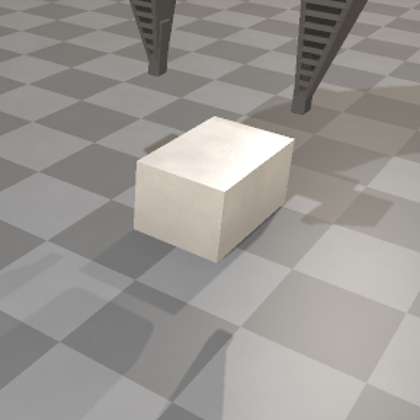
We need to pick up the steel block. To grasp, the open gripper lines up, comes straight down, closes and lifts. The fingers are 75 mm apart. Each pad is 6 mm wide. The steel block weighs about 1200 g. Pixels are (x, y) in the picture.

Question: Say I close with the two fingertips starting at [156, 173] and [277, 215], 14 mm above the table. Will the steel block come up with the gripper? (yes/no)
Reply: yes
